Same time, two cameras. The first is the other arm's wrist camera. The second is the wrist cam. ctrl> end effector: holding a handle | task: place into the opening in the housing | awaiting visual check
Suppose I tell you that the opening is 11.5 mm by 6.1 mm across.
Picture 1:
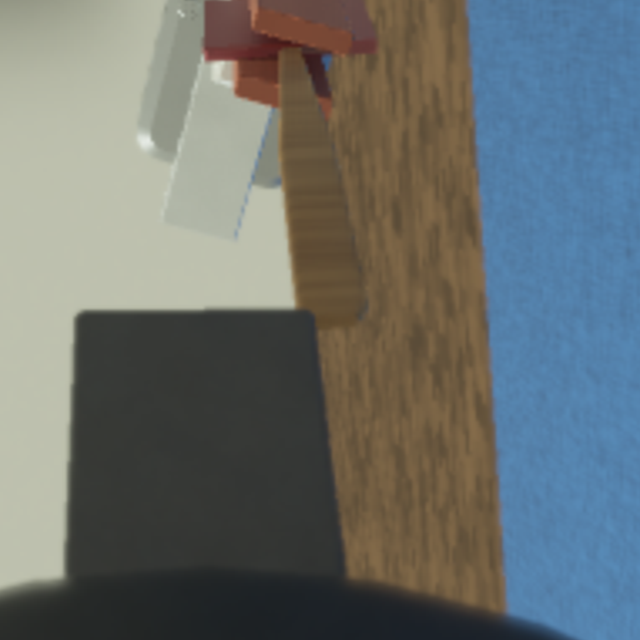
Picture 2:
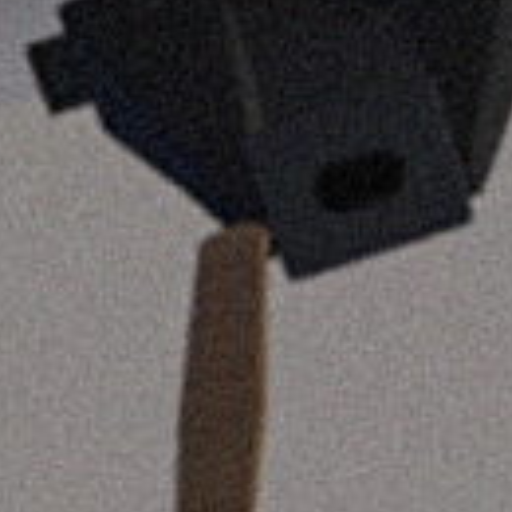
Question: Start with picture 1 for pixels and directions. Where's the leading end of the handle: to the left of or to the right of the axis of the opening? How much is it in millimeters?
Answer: 15 mm right

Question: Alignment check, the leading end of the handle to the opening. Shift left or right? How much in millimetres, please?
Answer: 15 mm left

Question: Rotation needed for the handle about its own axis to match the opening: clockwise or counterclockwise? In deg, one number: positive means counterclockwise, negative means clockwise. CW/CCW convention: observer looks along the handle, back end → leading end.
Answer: 4

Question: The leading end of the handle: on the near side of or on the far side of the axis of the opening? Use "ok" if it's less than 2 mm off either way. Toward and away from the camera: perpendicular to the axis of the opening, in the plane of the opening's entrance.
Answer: far side

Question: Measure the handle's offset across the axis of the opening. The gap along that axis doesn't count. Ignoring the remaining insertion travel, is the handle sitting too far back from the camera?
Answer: Yes.

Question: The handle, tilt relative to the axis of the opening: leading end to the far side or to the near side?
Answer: near side

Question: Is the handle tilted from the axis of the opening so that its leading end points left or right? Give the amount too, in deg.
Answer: 1° left

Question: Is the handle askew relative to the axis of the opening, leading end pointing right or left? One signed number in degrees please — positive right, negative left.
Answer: -1

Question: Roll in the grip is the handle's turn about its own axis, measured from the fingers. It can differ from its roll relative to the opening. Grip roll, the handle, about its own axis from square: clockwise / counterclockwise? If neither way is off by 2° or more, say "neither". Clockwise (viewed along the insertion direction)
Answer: clockwise

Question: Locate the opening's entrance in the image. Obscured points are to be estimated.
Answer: [193, 378]

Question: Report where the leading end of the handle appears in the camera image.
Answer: [334, 321]

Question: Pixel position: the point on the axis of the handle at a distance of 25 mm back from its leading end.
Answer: [321, 241]

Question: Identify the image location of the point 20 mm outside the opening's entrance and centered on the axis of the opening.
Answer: [189, 261]

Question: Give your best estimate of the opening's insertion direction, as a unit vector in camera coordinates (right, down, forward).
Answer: [0.03, 0.71, -0.70]

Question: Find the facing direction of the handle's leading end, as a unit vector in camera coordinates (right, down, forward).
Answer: [-0.01, 0.49, -0.87]

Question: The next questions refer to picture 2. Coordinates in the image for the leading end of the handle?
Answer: [233, 233]

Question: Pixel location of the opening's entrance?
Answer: [358, 180]

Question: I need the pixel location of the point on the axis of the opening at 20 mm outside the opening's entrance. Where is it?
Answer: [358, 175]

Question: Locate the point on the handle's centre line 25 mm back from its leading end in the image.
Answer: [229, 298]

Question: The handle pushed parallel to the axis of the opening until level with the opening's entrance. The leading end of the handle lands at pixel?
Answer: [239, 233]

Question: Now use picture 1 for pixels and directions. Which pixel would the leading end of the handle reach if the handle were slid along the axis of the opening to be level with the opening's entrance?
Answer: [343, 389]
